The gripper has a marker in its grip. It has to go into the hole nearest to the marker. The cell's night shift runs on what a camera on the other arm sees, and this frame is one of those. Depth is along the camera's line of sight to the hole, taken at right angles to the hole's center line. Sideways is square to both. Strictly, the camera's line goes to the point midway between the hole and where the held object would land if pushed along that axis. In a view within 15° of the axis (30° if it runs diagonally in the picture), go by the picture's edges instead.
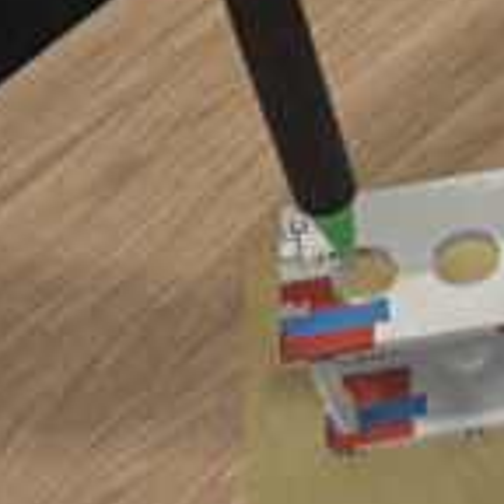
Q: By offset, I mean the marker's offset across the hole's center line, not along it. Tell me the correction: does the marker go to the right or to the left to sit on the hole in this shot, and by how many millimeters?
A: To the right, 1.4 millimeters
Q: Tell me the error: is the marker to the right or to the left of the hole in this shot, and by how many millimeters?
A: To the left, 1.4 millimeters
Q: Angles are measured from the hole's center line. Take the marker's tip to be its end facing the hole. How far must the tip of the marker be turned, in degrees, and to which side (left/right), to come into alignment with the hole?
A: 2 degrees, right
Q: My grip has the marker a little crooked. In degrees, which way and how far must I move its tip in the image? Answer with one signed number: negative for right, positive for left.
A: -2°
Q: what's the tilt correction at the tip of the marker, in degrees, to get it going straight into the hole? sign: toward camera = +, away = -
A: -2°
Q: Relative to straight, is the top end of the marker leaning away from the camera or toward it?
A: It leans 2 degrees away from the camera.
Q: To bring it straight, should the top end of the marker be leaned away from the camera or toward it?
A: Lean it 2 degrees toward the camera.
